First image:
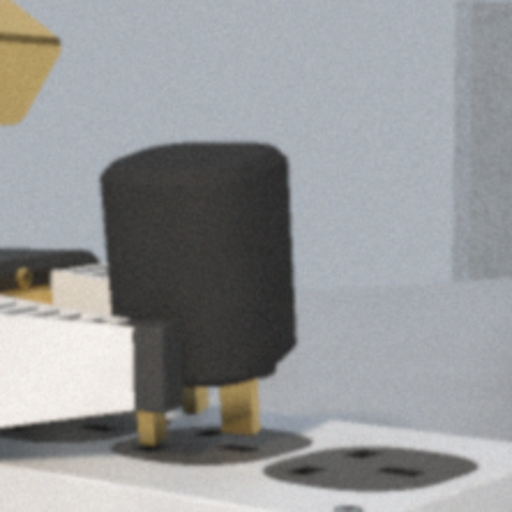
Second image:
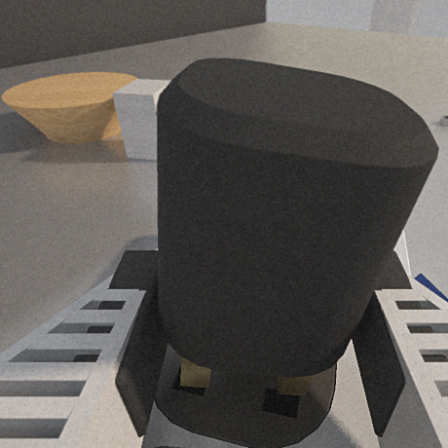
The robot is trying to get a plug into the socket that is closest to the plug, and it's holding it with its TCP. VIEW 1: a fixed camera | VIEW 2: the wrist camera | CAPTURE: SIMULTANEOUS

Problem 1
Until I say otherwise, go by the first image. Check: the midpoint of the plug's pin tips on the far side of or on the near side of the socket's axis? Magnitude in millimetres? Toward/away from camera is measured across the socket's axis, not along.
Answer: far side, 0.1 mm
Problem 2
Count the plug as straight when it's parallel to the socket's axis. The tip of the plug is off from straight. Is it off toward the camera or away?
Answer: away
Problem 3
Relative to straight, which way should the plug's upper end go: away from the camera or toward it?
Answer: Its upper end should go away from the camera.
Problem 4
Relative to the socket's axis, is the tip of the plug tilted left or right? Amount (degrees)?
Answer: right, 3 degrees
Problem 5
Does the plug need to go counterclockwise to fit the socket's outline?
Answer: No
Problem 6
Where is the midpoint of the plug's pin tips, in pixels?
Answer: (211, 429)
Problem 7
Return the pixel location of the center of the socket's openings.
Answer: (212, 444)
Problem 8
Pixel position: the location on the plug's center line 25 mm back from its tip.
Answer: (205, 326)
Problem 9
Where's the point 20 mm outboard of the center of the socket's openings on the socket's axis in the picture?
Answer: (211, 359)
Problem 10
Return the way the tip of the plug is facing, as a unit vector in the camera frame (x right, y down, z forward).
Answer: [0.06, 0.94, 0.33]
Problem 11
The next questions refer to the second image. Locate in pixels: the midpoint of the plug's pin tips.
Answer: (245, 347)
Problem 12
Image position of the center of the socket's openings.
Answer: (245, 355)
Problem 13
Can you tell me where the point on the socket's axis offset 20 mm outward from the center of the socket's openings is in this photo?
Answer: (243, 303)
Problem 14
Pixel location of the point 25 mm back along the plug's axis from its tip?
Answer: (260, 276)
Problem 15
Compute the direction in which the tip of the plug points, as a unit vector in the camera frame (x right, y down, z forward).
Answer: [-0.16, 0.82, 0.55]
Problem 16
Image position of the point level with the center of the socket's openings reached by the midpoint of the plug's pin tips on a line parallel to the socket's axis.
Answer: (245, 356)
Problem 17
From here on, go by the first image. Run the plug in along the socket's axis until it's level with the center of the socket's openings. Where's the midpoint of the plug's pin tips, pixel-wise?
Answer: (212, 444)
